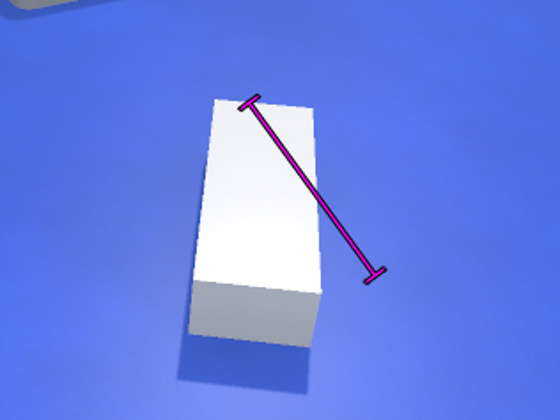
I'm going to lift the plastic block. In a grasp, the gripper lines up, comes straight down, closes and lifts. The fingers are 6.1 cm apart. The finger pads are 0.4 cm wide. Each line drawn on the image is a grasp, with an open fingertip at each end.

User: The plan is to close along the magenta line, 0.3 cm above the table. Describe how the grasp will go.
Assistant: It slips out as the fingers close.
